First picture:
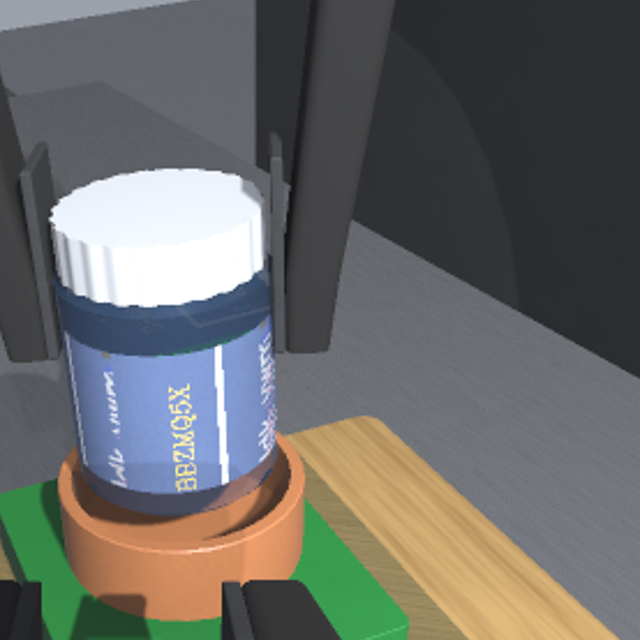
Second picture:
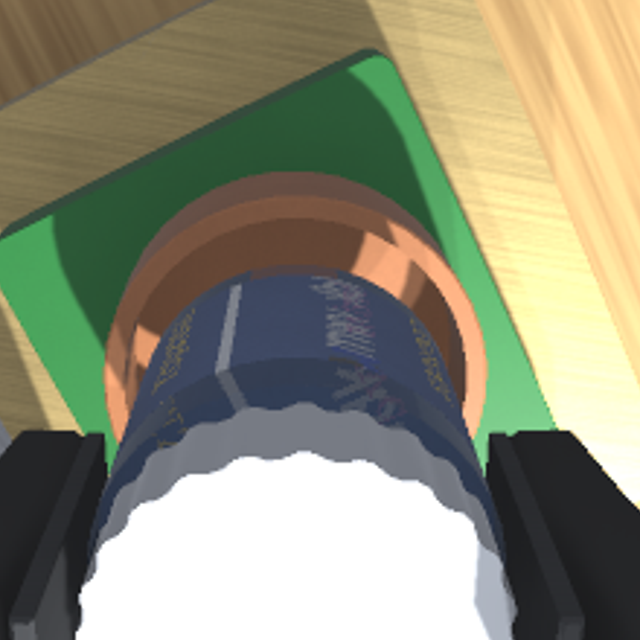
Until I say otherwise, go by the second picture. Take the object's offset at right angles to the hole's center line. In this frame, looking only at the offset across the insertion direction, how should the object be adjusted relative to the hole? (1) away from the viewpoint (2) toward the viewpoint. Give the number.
2
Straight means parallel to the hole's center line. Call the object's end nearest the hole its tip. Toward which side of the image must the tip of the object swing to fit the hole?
Left
